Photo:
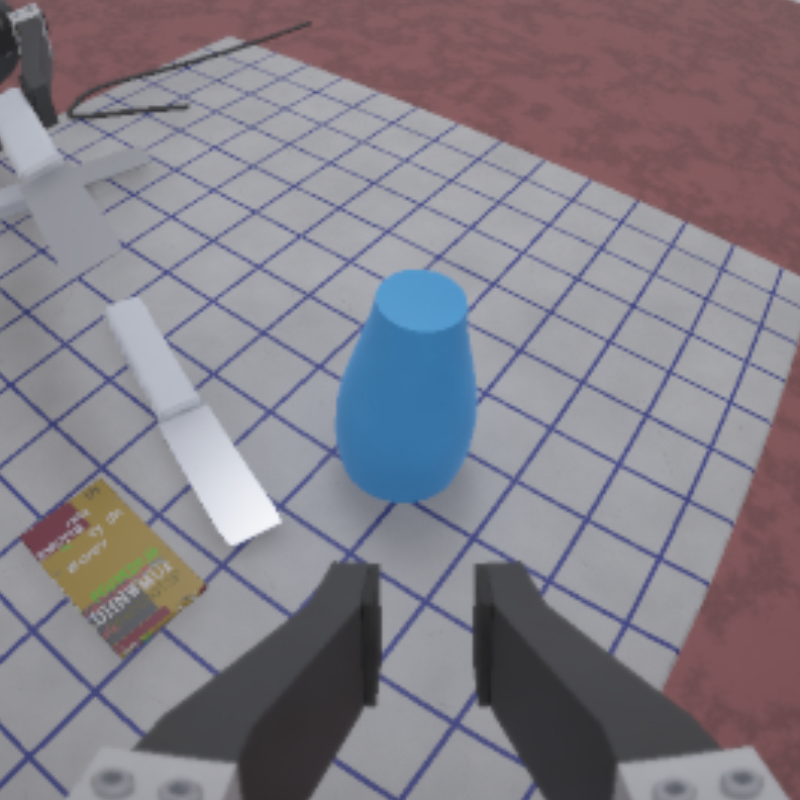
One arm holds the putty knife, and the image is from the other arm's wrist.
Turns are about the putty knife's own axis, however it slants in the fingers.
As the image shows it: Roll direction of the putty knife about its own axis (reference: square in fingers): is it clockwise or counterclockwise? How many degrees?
counterclockwise, 4.3°
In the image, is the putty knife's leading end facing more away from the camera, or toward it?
toward
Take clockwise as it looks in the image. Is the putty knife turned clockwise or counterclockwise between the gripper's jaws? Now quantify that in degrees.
counterclockwise, 4.3°
